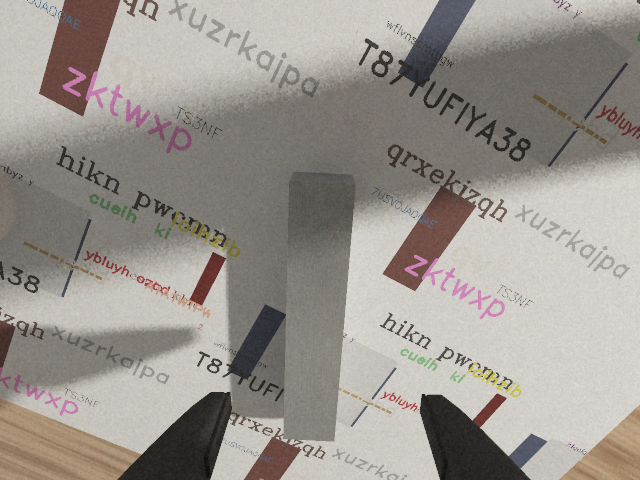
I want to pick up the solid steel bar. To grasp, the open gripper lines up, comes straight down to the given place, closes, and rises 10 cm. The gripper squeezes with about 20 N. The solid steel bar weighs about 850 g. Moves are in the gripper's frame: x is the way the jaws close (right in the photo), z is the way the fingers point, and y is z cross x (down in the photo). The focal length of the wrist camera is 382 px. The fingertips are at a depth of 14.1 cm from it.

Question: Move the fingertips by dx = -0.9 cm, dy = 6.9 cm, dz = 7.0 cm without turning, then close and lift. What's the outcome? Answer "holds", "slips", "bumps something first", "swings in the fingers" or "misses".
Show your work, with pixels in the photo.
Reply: Open fingertips: [253, 406] and [369, 407]
Their height above the table: 0.9 cm
Way in: clear.
The fingers overlap it by 1.6 cm from their tips.
Width at the pads: 2.9 cm
Once gripped, the pads press on it head-on.
Weight: about 850 g
Center of mass: [315, 315], 6.5 cm horizontally from the middle of where it's gripped
That's more twist than the pads can resist.
Answer: swings in the fingers
